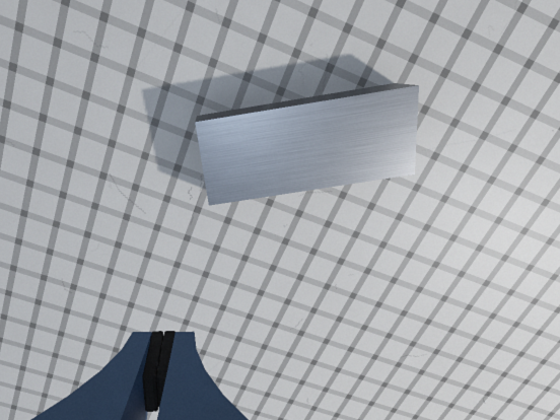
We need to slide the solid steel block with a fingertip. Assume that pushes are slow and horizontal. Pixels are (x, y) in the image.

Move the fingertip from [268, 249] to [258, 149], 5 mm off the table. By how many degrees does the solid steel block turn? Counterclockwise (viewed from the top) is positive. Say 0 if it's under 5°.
-25
